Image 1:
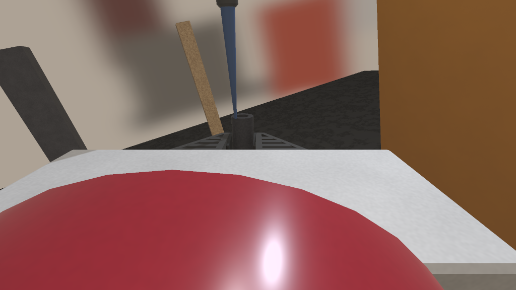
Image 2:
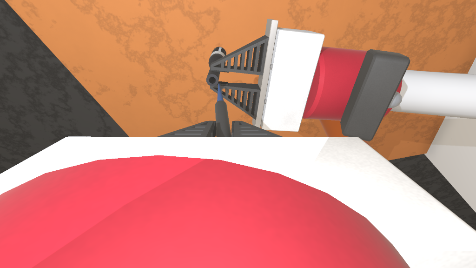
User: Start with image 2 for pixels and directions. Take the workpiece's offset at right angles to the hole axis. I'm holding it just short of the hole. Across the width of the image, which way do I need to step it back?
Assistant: To the left.
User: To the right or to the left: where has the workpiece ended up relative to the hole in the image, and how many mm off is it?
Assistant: To the right, 6.6 mm
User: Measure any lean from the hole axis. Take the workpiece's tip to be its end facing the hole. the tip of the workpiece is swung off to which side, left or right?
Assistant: left
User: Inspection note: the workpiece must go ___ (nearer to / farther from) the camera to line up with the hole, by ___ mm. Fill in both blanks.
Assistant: Nearer to, 1.9 mm
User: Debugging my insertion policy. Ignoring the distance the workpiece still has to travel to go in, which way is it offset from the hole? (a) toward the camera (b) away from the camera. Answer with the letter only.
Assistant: b
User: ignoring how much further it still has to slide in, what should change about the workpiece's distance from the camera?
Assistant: make it closer
